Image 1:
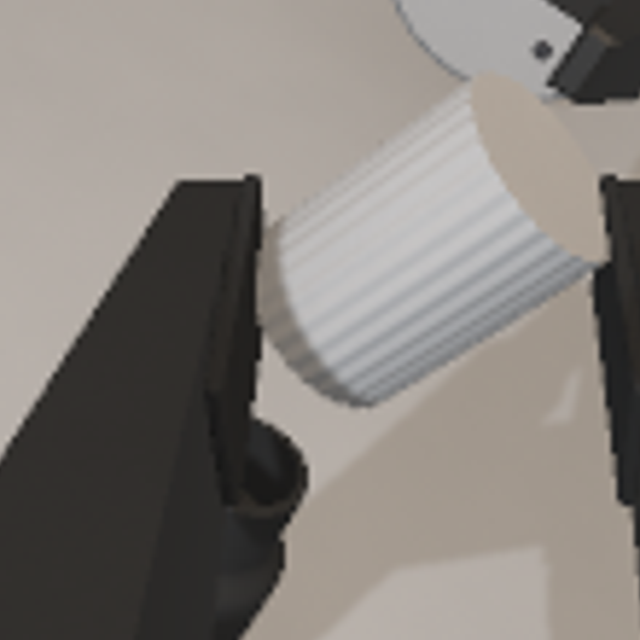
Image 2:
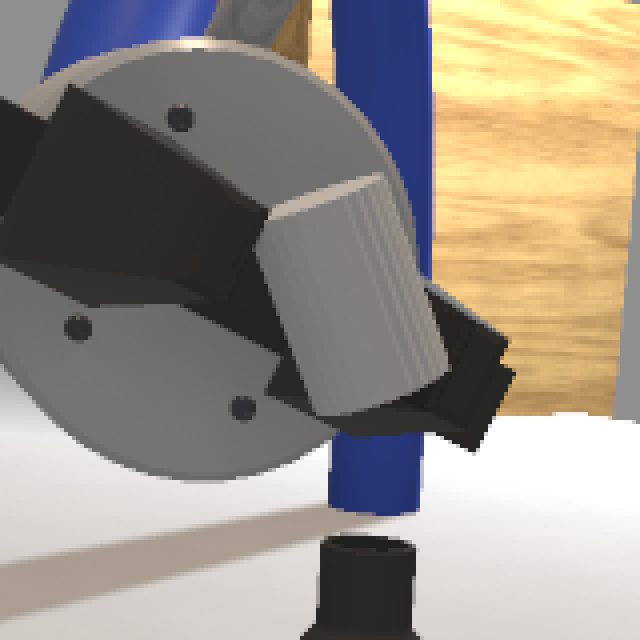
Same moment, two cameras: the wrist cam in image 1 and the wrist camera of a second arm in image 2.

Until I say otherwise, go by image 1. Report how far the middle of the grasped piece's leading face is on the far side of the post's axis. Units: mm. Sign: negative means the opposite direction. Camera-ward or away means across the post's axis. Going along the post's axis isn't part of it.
1
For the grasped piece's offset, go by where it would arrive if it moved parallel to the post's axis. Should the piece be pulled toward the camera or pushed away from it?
pulled
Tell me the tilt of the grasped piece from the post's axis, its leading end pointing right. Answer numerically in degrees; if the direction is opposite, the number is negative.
-23
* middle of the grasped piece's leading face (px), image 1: (323, 316)
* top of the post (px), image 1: (248, 462)
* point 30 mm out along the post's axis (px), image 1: (348, 279)
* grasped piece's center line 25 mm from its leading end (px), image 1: (515, 186)
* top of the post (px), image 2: (369, 543)
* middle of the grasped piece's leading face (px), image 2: (382, 388)
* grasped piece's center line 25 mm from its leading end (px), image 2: (323, 222)
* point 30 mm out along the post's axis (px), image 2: (382, 339)
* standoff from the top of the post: 23 mm
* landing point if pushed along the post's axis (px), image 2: (372, 545)
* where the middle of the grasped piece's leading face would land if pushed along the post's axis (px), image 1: (249, 453)
